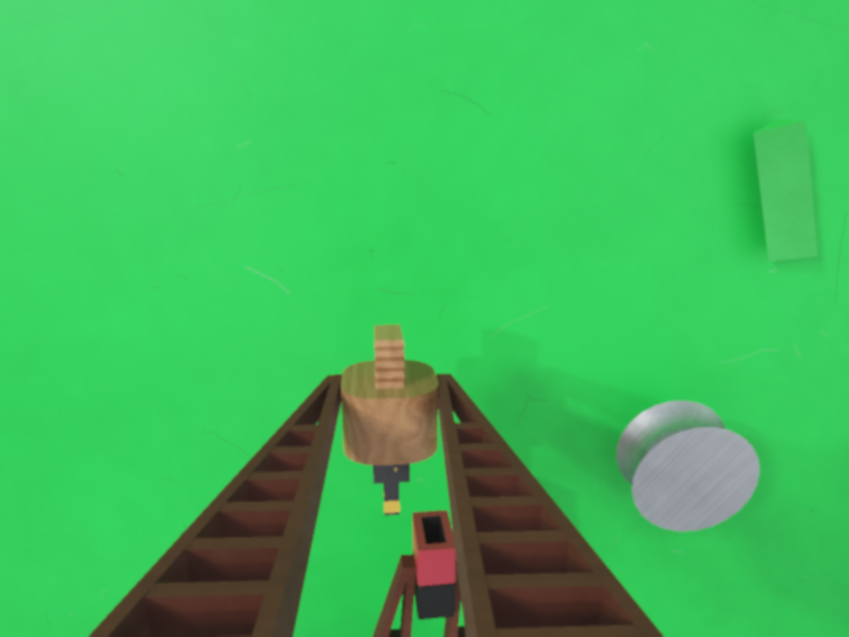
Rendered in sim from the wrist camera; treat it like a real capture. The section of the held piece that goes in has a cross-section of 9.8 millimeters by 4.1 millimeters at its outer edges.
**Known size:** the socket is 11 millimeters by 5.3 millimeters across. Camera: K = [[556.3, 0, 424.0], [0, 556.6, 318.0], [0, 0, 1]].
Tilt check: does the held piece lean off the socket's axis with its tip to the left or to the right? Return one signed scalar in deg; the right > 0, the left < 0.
0.1

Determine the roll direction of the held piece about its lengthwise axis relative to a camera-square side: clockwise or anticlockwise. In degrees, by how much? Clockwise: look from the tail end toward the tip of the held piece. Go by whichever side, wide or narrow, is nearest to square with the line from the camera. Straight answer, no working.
anticlockwise, 1.6 degrees

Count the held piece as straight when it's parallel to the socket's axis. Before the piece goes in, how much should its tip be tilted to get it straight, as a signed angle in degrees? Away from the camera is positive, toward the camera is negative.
+2.7°

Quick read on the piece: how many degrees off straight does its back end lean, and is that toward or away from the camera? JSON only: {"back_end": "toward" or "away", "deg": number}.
{"back_end": "away", "deg": 2.7}

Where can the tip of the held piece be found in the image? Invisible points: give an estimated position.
(391, 504)

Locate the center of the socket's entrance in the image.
(433, 529)

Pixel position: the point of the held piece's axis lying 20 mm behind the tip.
(390, 438)

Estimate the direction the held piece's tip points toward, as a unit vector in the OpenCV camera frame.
[0.00, 0.97, 0.26]

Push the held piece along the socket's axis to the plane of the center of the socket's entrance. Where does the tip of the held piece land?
(391, 528)
